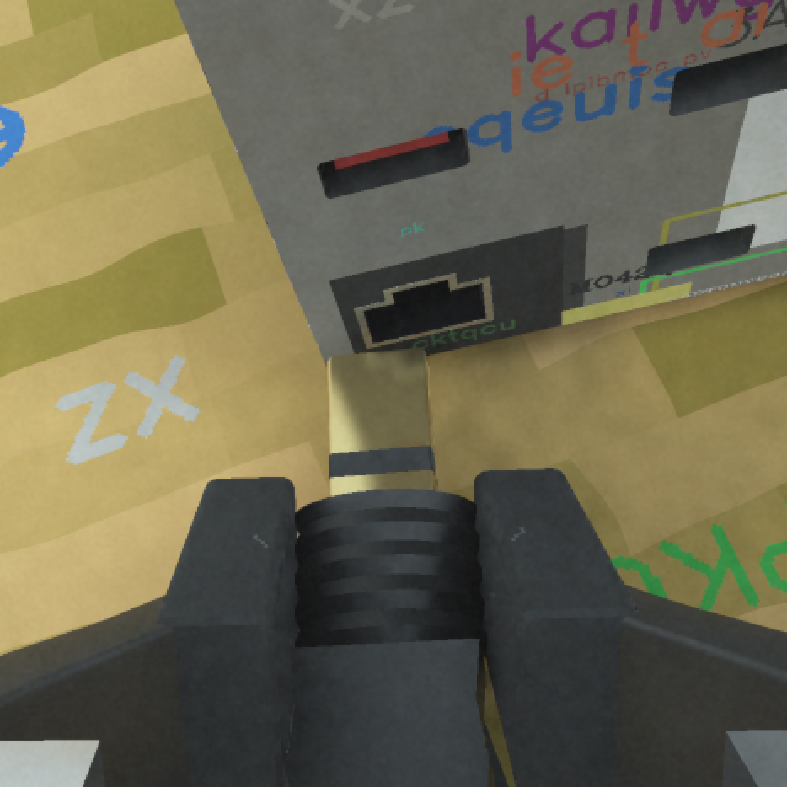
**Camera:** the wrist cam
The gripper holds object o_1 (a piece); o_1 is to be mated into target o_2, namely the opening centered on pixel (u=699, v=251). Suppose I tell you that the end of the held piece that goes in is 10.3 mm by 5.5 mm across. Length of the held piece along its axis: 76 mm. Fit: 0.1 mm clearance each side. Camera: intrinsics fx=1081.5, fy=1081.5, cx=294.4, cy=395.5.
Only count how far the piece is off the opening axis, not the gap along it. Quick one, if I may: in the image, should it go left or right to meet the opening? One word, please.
right
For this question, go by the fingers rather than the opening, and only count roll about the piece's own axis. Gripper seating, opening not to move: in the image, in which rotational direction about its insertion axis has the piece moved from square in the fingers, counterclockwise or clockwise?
Counterclockwise
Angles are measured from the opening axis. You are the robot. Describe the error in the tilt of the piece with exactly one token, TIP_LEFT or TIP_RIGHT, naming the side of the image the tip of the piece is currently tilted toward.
TIP_RIGHT
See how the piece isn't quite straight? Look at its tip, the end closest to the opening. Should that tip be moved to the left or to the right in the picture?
Left
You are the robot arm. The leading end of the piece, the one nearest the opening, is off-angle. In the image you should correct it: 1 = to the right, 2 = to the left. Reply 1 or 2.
2
